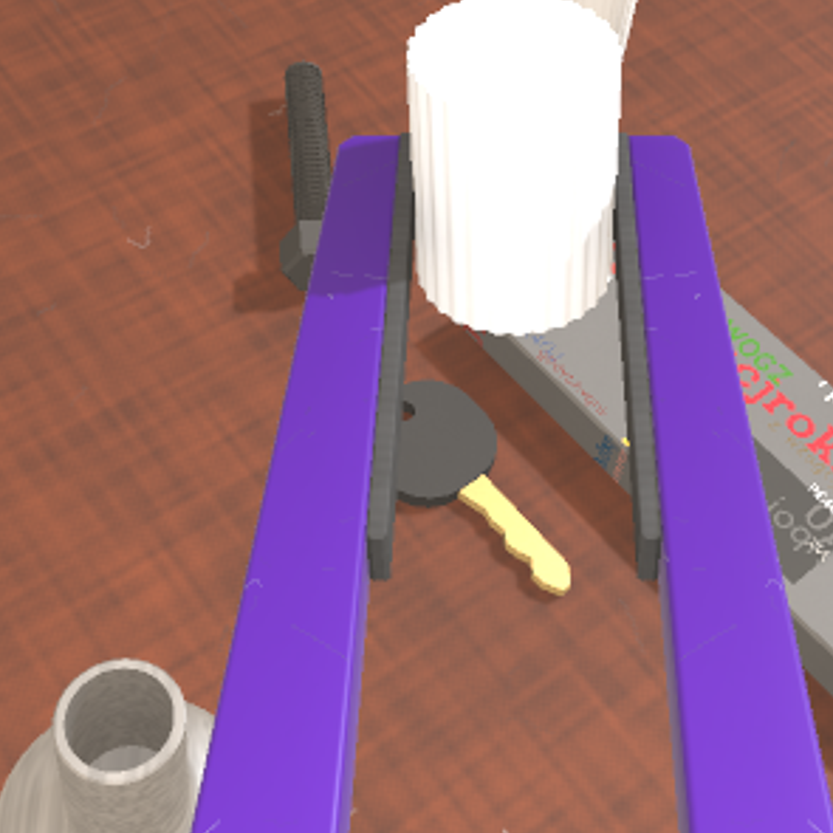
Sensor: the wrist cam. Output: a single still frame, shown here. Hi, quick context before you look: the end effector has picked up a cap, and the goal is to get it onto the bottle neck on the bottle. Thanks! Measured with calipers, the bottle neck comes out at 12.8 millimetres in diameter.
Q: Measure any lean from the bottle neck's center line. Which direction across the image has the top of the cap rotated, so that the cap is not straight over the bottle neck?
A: Left

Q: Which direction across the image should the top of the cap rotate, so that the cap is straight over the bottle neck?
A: Right

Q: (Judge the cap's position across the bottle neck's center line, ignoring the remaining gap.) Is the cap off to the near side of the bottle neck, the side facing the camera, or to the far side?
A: far

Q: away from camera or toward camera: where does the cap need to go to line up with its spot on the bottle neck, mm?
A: toward camera, 21.1 mm

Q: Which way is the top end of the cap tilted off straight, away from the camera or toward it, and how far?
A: Away from the camera, 8 degrees

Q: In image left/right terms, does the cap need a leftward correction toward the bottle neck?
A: Yes
